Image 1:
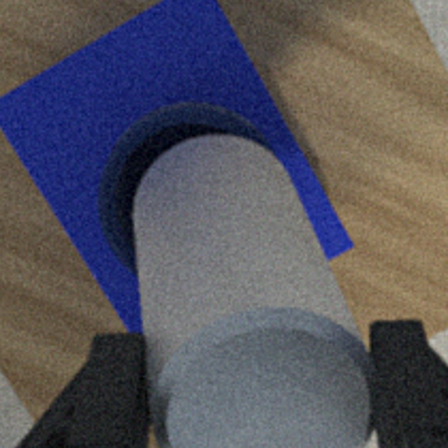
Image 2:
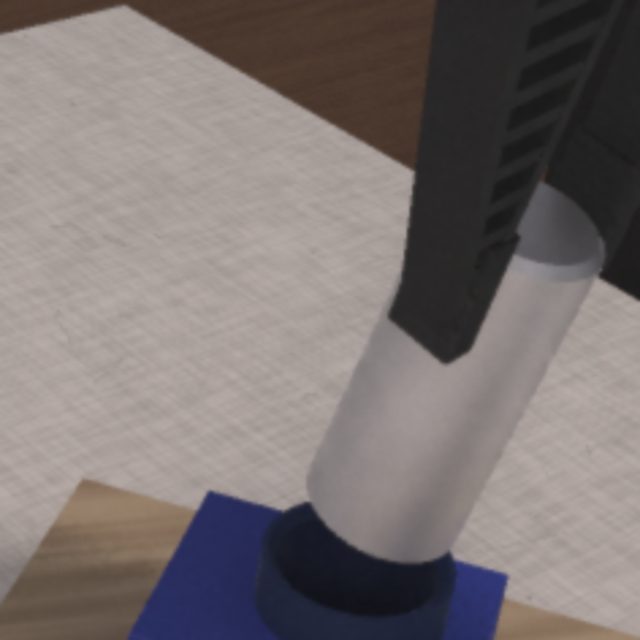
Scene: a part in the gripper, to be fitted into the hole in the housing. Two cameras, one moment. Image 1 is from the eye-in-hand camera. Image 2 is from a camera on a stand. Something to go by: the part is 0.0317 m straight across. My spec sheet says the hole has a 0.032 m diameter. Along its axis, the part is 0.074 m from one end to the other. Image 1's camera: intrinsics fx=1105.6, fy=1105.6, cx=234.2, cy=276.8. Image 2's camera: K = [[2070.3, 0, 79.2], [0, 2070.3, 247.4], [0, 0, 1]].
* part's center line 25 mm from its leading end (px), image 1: (229, 263)
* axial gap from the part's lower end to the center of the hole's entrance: 9.5 mm
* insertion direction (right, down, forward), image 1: [-0.04, -0.24, 0.97]

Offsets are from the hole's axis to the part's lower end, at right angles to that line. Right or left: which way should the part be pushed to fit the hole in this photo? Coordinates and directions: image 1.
It should be pushed to the left.

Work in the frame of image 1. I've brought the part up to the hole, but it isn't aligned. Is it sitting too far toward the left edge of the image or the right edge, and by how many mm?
The right edge, 4.2 mm
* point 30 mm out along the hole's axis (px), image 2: (381, 432)
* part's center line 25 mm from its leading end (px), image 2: (425, 417)
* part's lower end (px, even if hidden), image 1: (214, 209)
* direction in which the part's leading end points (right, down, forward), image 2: [-0.27, 0.78, 0.57]
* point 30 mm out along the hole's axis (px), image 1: (193, 232)
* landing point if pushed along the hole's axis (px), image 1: (213, 201)
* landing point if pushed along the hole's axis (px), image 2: (372, 548)
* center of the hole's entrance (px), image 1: (193, 203)
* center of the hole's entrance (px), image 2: (358, 557)
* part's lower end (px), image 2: (379, 510)

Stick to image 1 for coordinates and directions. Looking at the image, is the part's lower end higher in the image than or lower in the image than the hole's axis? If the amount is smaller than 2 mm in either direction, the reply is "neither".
neither

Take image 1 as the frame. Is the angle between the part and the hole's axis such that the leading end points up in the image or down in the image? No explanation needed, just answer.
up
